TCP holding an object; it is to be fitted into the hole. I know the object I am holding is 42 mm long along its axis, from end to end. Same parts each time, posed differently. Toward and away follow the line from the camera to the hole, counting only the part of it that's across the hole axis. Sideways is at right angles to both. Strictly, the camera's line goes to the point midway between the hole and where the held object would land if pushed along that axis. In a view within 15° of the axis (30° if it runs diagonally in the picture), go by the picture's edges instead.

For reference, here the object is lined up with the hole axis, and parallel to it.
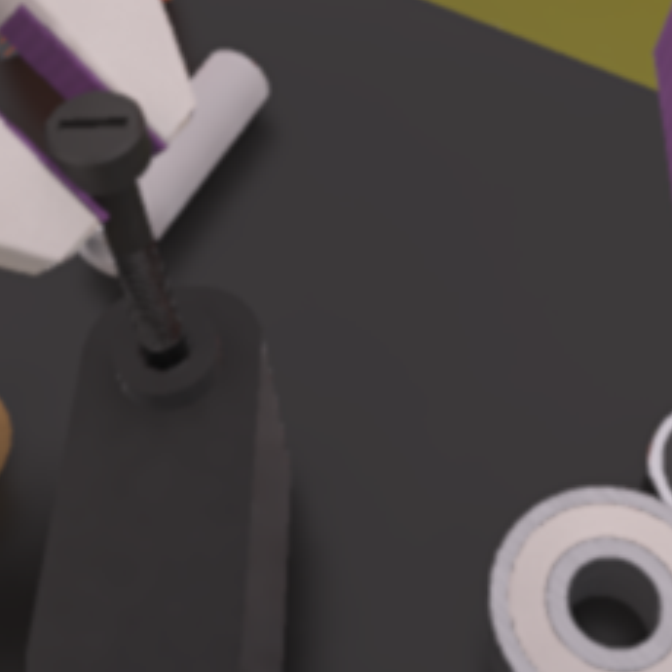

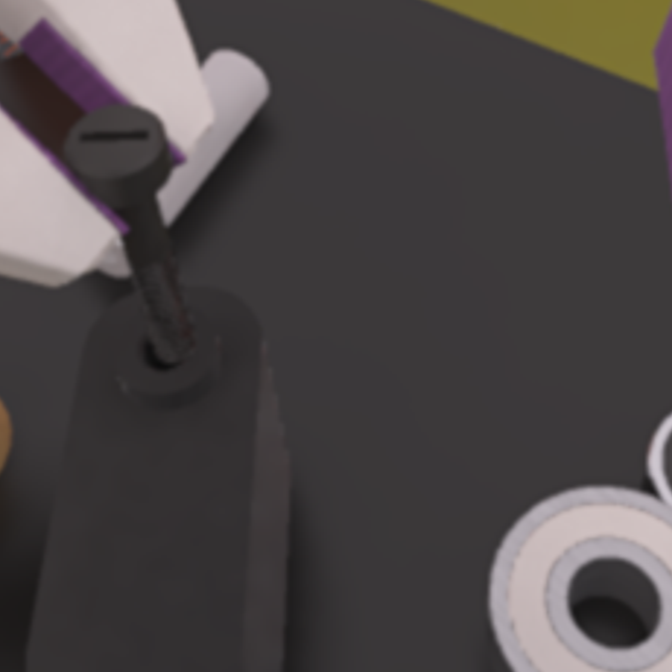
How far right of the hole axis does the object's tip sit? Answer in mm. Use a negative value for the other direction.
1.5
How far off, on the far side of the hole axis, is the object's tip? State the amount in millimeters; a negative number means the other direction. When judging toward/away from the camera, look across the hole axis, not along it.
-1.4
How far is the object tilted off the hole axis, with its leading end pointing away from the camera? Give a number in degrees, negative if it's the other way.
-0.4

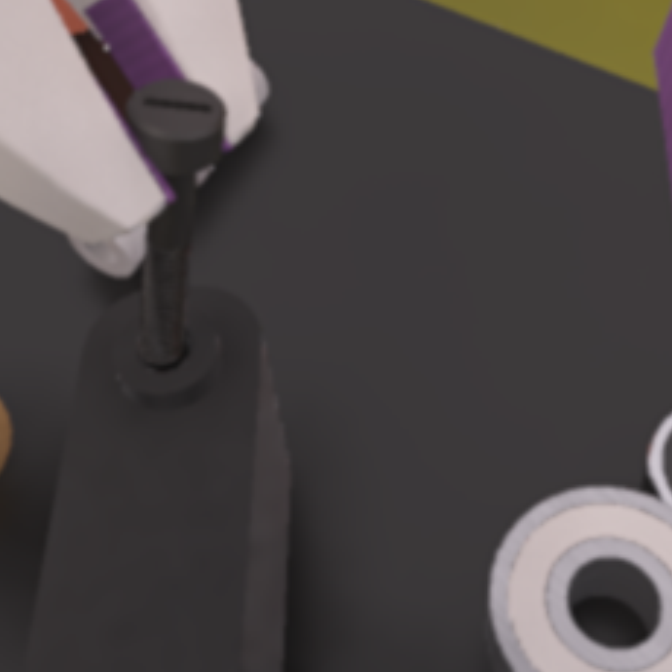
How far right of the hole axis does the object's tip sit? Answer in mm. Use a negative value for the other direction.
-0.6
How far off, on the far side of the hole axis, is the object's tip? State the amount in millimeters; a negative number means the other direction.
-1.9
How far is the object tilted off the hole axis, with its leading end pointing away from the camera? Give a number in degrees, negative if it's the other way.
-4.0

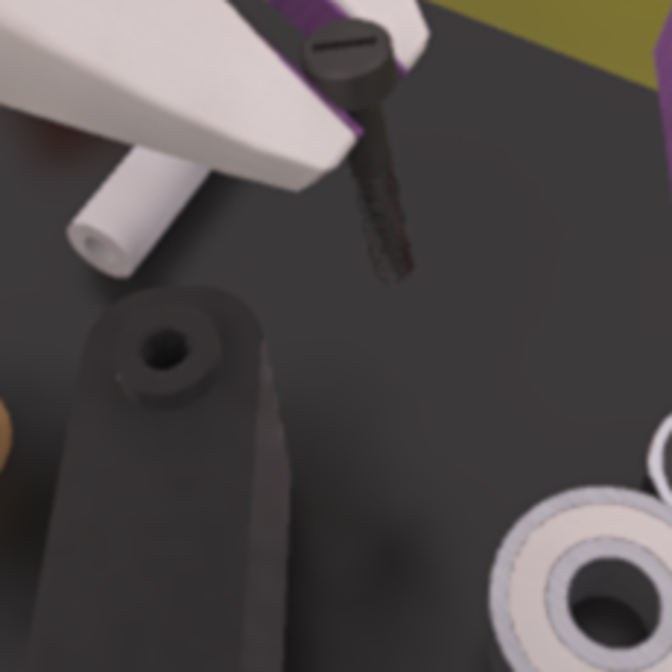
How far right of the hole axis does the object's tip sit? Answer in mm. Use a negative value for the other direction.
33.6
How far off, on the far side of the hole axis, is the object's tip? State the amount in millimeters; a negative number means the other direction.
4.7
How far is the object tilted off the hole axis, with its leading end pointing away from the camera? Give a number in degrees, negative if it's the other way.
-5.2

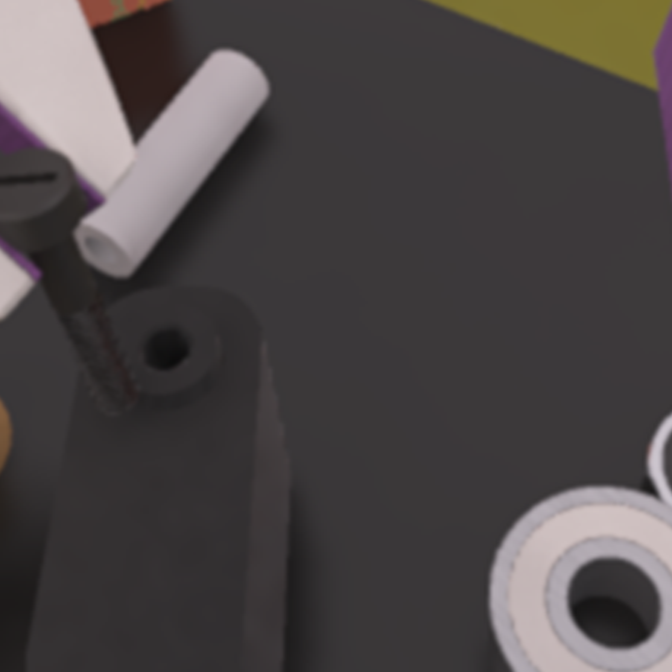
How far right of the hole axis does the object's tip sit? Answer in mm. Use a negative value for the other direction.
-8.1
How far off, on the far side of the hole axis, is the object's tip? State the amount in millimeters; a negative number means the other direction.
-5.0
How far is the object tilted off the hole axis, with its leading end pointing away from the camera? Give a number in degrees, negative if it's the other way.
-4.9

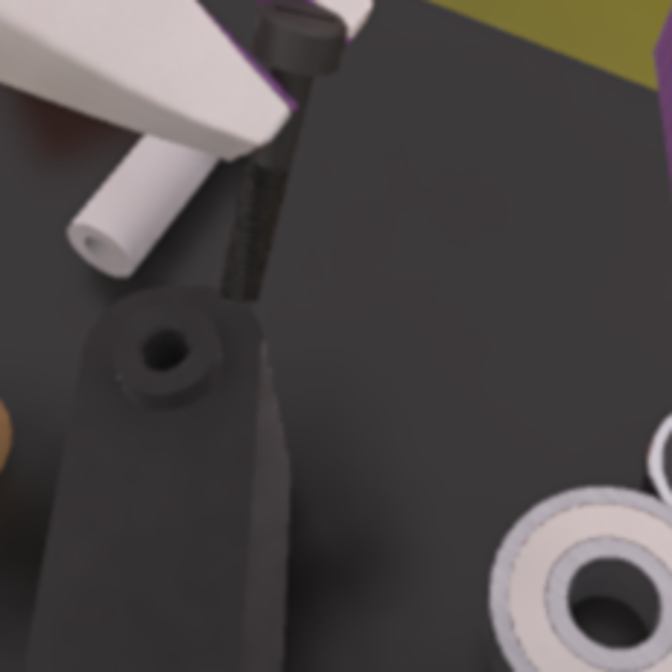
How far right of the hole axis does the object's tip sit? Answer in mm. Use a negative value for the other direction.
11.4
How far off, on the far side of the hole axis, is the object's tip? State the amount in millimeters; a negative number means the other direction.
1.2
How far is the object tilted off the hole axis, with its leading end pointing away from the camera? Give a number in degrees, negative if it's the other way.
-17.0
